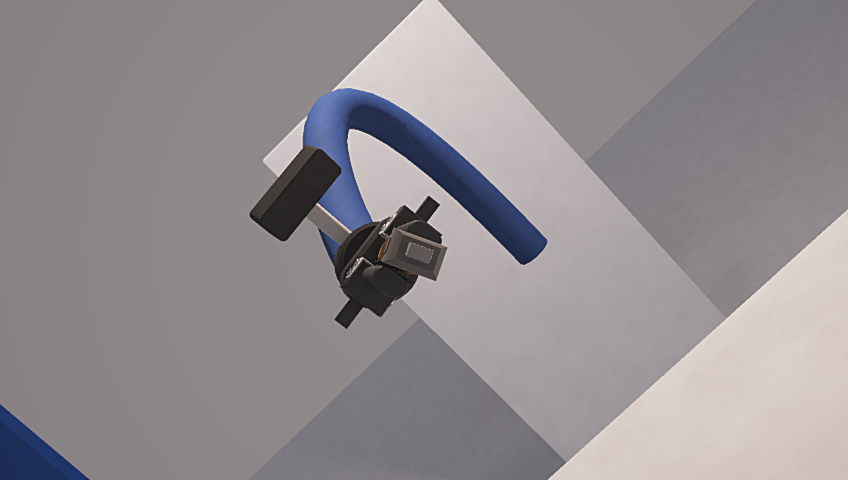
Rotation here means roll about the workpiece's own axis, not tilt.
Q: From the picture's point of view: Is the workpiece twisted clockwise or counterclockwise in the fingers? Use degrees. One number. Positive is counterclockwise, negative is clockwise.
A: 17.6

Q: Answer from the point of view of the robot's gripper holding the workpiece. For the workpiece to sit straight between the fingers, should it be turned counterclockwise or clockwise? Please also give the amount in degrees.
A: 17.6° counterclockwise
